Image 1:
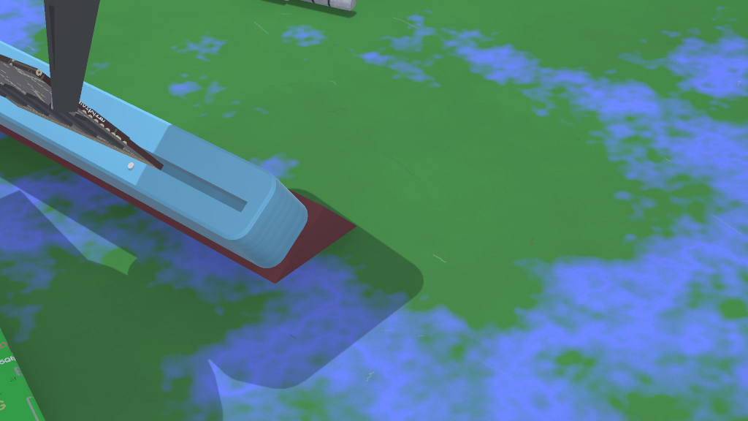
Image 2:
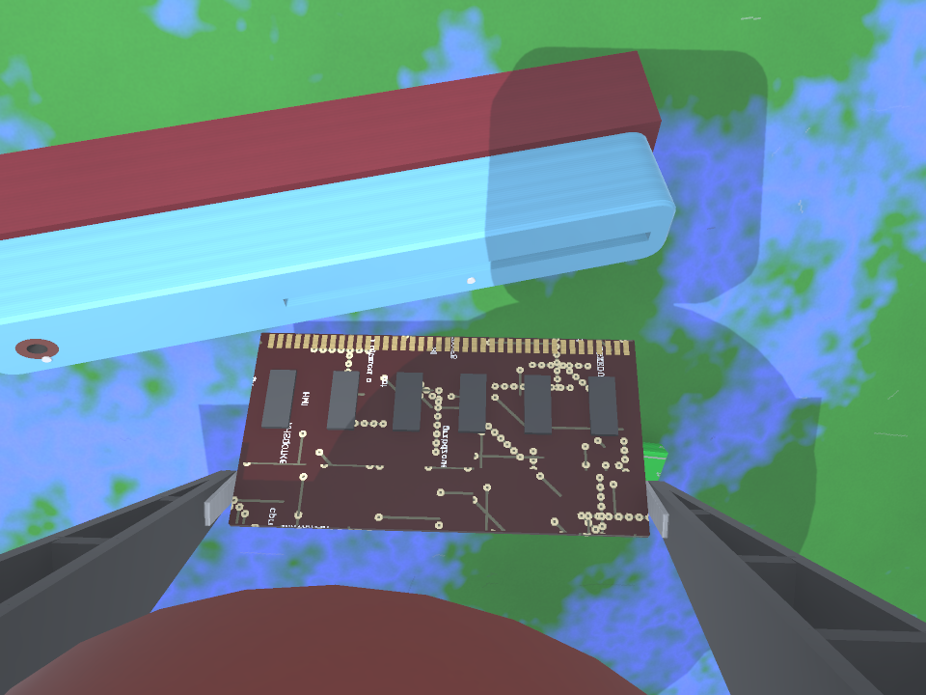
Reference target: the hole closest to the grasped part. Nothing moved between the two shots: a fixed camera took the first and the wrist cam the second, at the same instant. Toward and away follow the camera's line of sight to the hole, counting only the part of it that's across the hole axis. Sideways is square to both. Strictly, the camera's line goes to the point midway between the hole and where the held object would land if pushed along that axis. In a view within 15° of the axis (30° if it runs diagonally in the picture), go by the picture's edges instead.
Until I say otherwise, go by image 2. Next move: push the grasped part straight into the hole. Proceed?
No. Tilt the grasped part's back end 14° right, pivoting on its leading end. Shift the grasped part 9.1 mm right and 3.6 mm to the near side. Then push it straight in.
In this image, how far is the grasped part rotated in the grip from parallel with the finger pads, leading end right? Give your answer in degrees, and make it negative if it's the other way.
0
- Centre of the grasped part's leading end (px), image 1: [84, 133]
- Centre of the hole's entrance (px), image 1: [140, 153]
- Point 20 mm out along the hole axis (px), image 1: [101, 120]
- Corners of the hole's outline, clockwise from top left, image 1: [52, 101], [247, 201], [240, 212], [46, 110]
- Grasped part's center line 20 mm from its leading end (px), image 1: [32, 95]
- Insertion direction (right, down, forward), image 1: [0.37, 0.41, 0.83]
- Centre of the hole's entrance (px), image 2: [470, 269]
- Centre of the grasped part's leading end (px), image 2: [446, 337]
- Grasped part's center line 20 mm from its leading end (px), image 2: [443, 418]
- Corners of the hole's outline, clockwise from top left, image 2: [284, 299], [649, 232], [647, 240], [287, 307]
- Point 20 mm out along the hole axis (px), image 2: [489, 342]
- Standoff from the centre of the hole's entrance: 14.1 mm
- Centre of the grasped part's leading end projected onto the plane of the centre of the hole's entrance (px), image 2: [435, 286]
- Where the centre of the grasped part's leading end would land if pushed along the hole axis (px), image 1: [112, 155]
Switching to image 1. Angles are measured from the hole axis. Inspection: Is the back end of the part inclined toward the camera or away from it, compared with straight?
The back end is inclined 14° away from the camera.
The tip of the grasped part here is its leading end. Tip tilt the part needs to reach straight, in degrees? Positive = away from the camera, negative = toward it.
+14°
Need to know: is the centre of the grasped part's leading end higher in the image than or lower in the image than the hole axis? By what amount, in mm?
5.8 mm lower
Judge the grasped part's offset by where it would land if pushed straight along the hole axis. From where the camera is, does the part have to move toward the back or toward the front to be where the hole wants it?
front
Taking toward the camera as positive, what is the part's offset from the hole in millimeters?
-7.9 mm
